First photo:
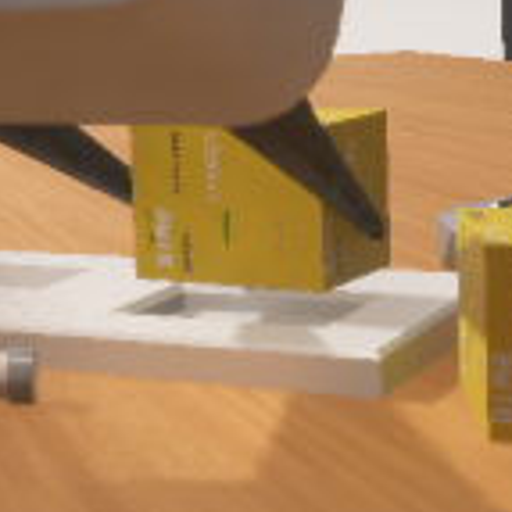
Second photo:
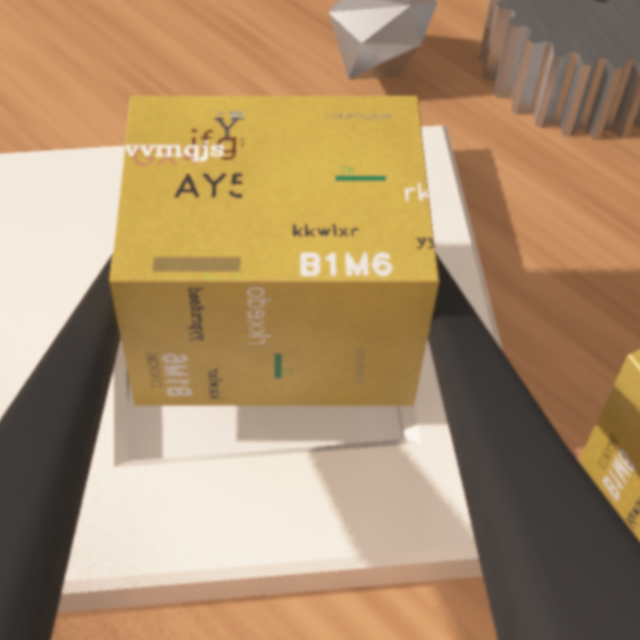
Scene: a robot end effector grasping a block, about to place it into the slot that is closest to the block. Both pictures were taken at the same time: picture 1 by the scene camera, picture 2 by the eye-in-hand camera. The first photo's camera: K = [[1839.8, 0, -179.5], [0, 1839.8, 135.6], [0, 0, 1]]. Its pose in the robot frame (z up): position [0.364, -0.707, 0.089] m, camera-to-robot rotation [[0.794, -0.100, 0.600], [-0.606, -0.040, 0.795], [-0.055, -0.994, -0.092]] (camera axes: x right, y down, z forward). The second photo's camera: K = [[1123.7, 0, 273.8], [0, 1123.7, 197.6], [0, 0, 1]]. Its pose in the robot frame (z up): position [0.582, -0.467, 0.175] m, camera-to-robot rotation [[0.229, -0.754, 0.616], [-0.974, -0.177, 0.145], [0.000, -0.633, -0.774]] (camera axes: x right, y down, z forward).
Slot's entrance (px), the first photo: [247, 302]
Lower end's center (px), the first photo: [262, 273]
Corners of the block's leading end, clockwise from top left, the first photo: [135, 279], [209, 255], [390, 266], [324, 293]
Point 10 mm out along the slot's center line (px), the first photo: [245, 258]
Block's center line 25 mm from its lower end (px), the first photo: [259, 161]
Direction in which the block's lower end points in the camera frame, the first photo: [0.06, 0.99, 0.09]
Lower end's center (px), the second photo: [274, 314]
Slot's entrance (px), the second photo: [258, 348]
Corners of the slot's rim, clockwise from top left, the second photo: [125, 272], [375, 255], [407, 433], [125, 455]
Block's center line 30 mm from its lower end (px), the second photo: [274, 202]
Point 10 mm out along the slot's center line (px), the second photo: [258, 316]
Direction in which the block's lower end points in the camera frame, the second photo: [0.00, 0.63, 0.77]
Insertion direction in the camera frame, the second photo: [0.00, 0.63, 0.77]
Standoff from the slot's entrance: 6.4 mm
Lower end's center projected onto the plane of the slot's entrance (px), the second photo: [274, 335]
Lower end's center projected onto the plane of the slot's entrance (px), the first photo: [263, 301]

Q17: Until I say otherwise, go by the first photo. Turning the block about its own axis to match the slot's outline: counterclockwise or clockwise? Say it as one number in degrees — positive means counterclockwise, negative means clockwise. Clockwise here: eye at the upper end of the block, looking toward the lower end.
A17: 5

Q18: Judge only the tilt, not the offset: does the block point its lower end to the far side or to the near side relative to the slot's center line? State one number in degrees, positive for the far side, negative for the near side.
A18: 0

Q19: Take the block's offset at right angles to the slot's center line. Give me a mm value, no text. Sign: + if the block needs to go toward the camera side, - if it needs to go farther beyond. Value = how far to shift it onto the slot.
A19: 1.3

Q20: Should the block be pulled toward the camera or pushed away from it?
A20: pulled

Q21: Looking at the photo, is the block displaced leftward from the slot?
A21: No

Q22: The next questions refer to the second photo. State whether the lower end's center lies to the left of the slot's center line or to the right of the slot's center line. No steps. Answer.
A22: Right
